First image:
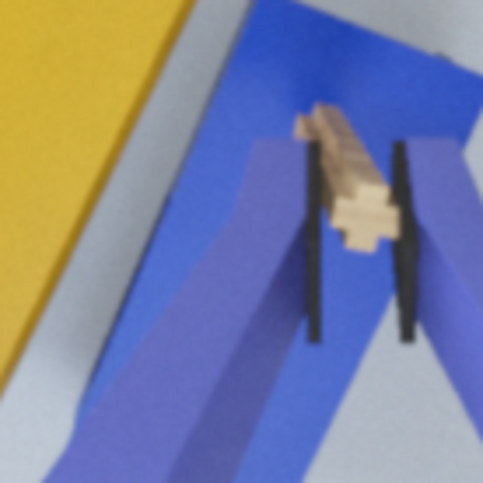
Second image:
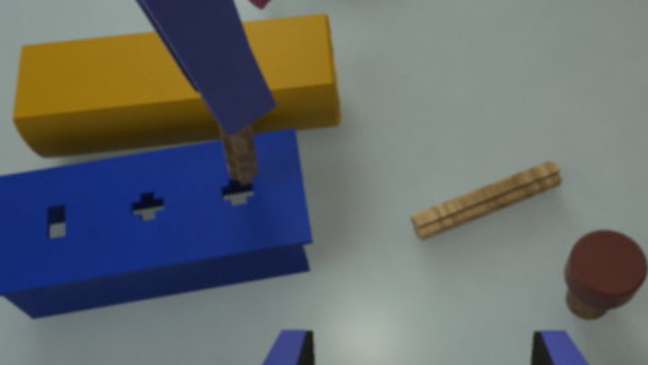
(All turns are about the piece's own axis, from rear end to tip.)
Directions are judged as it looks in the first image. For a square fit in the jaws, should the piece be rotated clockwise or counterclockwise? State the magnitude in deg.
12.3° counterclockwise
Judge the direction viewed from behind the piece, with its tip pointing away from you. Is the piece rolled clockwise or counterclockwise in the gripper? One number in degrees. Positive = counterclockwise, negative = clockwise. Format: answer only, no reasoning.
-12.3
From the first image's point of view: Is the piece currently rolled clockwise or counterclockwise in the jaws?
Clockwise
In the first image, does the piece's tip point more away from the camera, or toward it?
Away
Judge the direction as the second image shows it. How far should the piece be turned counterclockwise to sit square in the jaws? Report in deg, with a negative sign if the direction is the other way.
12.3
